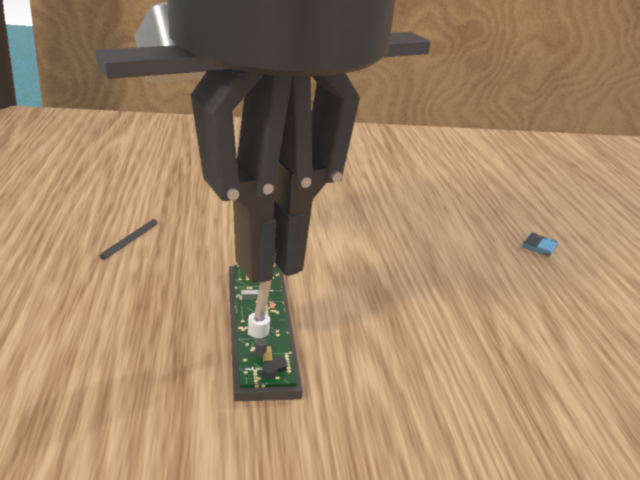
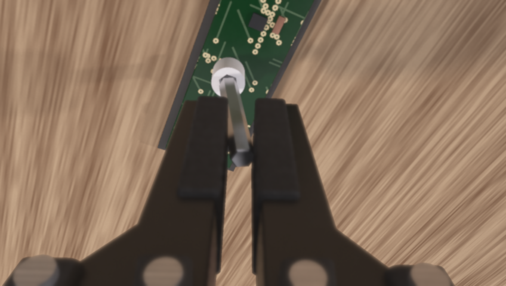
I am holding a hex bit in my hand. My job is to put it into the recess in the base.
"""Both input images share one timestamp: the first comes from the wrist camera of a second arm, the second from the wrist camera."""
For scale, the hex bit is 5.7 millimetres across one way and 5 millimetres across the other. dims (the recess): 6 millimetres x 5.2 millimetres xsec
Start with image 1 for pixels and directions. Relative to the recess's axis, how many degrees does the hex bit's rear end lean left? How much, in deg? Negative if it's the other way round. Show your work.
Tip at x=259, y=315
10 mm back along its center line: x=262, y=298
If it were straight, that would be at x=260, y=298
The difference has a component of 2.1 px right
At about 2.12 px/mm, that's 2.1 / 2.12 = 1.0 mm
Its rear end leans asin(1.0 / 10) = 6° that way, so its tip points left
Answer: -6
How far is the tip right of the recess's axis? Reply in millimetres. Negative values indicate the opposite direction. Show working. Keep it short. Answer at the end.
Tip at x=259, y=315, recess at x=259, y=318
Gap along the axis ≈ 1.4 mm
Pushed straight in, it lands at x=259, y=318
Its miss has a component of 0.0 px left
Scale that way ≈ 2.08 px/mm
Offset = 0.0 / 2.08 = 0.0 mm
Answer: 0.0
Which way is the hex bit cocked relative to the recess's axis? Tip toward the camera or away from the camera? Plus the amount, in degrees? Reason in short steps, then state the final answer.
Tip at x=259, y=315
10 mm back along its center line: x=262, y=298
If it were straight, that would be at x=260, y=298
The difference has a component of 0.5 px away from the camera
At about 1.22 px/mm, that's 0.5 / 1.22 = 0.4 mm
Its rear end leans asin(0.4 / 10) = 2° that way, so its tip points toward the camera
Answer: toward, 2°
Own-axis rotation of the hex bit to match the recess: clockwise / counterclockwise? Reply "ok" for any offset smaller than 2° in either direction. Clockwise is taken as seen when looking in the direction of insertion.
clockwise
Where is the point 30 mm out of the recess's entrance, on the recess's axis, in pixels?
x=262, y=265
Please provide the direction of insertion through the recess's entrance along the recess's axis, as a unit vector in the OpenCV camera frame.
[-0.09, 0.86, 0.50]
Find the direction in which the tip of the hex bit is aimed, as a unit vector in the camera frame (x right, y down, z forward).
[-0.19, 0.87, 0.45]
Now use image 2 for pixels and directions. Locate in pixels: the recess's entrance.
x=228, y=83
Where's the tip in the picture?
x=228, y=84
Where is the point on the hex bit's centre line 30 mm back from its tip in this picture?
x=239, y=141
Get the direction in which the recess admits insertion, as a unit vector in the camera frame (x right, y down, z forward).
[-0.03, -0.57, 0.82]
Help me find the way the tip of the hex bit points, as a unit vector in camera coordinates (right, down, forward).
[-0.14, -0.57, 0.81]
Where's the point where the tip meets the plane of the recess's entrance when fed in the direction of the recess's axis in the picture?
x=228, y=82
